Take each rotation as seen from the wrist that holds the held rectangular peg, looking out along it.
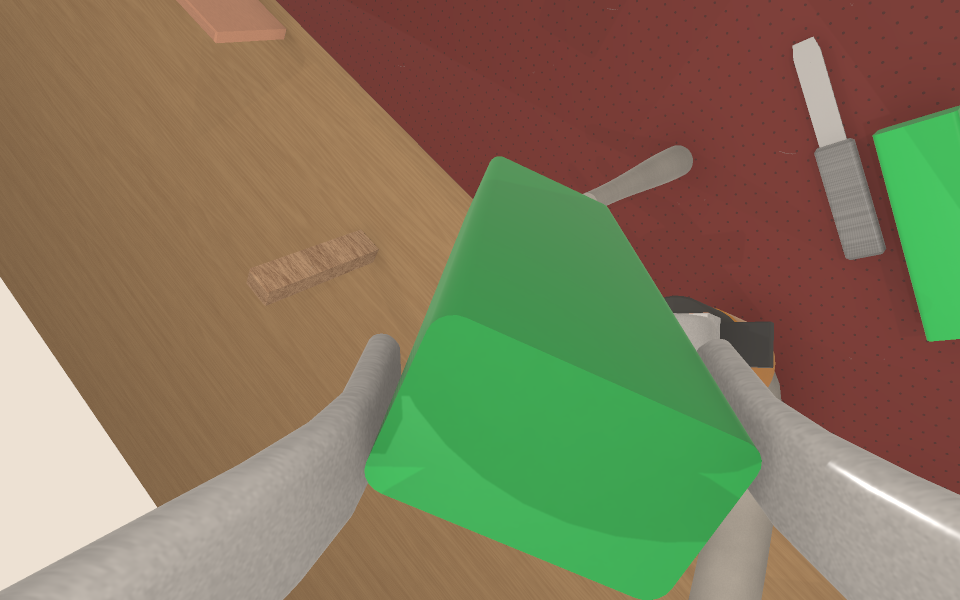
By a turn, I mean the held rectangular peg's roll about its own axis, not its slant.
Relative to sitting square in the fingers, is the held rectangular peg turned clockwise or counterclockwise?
clockwise
